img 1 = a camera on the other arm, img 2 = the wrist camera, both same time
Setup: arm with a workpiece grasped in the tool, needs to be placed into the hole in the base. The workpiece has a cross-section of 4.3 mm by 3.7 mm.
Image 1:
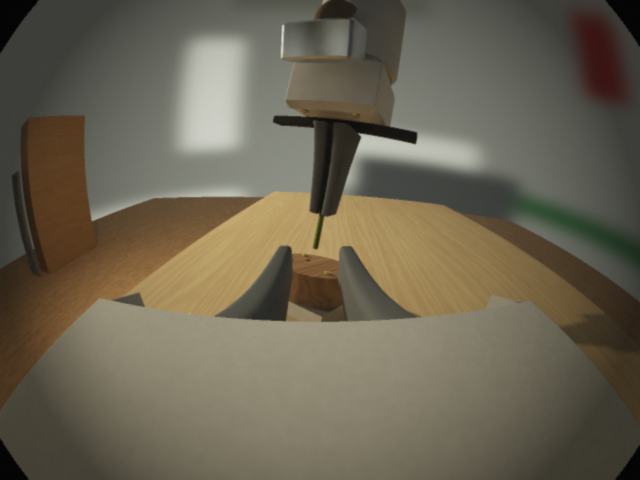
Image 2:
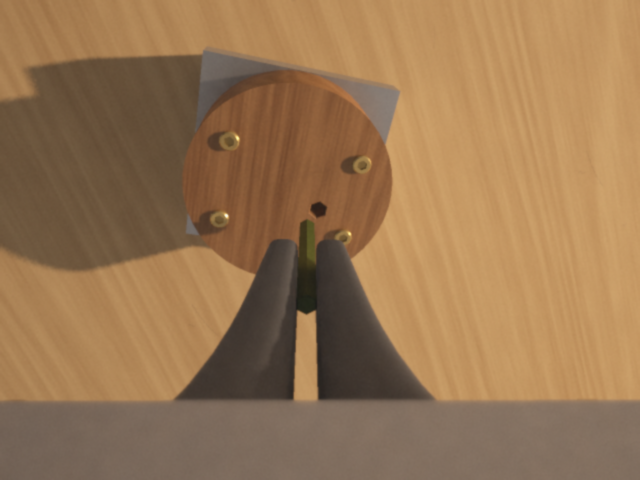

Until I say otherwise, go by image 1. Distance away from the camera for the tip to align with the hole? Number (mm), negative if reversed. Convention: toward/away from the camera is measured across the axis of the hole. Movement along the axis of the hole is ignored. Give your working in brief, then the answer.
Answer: Image 1: tip at (315, 248), hole at (308, 260)
Image 2: tip at (307, 226), hole at (317, 210)
Let g be the gap along the axis, d the offset away from image 1's camera, and s the offset to the right in image 1
s ≈ 3.4 mm
In image 1 it looks 9.4 mm out along the axis: 0.97 g + 0.26 d = 9.4
In image 2 it looks 3.6 mm out along the axis: 0.42 g + 0.89 d + 0.17 s = 3.6
Solving: g = 10.1 mm, d = -1.3 mm
So: 1.3

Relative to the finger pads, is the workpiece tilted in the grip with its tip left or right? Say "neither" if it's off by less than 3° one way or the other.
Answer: neither

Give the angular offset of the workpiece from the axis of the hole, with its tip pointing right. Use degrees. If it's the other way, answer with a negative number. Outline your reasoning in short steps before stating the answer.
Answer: Tip at (315, 248)
20 mm back along its center line: (320, 222)
If it were straight, that would be at (319, 222)
The difference has a component of 0.6 px right
At about 1.38 px/mm, that's 0.6 / 1.38 = 0.4 mm
Its rear end leans asin(0.4 / 20) = 1° that way, so its tip points left
So: -1

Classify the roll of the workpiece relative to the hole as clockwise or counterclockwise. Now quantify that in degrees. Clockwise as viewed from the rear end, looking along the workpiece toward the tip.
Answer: counterclockwise, 11°

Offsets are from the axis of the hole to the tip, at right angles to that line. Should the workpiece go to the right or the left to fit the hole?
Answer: It should go to the left.

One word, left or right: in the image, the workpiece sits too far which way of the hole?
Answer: right

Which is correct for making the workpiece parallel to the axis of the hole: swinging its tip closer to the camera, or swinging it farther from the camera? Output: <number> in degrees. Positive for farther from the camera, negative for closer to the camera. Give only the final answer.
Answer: -7
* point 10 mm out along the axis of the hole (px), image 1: (310, 247)
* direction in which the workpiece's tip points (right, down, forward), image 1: [-0.19, 0.93, 0.31]
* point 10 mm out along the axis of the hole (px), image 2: (321, 226)
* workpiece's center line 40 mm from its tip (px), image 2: (306, 302)
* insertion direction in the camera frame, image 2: [-0.09, -0.47, 0.88]
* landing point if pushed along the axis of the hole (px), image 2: (304, 210)
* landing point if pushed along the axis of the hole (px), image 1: (313, 261)

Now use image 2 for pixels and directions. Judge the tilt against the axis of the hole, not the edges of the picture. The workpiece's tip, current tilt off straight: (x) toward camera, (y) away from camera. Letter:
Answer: y

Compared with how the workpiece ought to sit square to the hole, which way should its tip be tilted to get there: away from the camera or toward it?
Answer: Toward it
